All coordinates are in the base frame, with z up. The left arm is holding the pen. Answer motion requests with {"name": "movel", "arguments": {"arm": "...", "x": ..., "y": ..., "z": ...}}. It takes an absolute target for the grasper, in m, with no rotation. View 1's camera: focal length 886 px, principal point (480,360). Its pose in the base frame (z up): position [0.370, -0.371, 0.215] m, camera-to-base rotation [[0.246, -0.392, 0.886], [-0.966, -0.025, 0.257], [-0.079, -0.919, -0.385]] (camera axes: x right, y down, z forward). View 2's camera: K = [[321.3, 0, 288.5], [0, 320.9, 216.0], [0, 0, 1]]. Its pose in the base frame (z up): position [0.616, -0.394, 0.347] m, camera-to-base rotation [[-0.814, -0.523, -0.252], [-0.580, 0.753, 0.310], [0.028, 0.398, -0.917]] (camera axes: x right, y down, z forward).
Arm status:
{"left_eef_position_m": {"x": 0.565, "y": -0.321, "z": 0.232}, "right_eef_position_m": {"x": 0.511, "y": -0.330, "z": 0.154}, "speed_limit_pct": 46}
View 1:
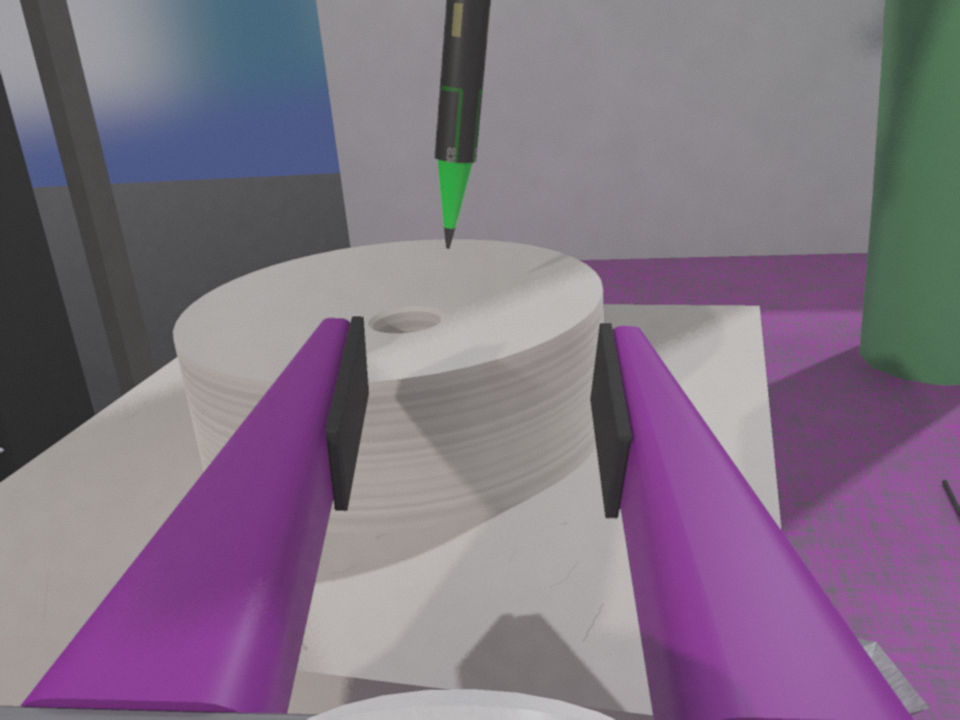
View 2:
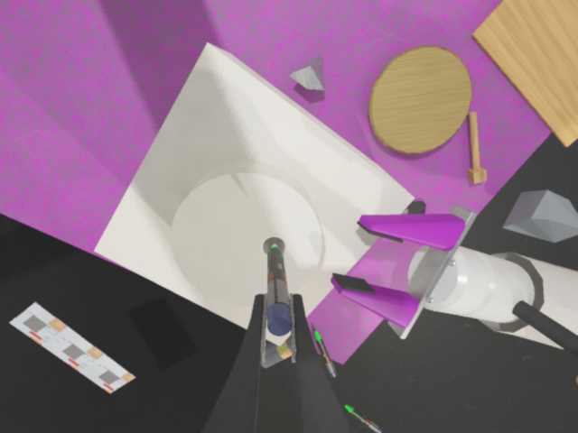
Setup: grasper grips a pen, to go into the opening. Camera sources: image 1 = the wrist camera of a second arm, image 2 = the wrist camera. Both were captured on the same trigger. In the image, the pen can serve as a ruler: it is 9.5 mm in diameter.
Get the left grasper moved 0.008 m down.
{"name": "movel", "arguments": {"arm": "left", "x": 0.565, "y": -0.321, "z": 0.224}}
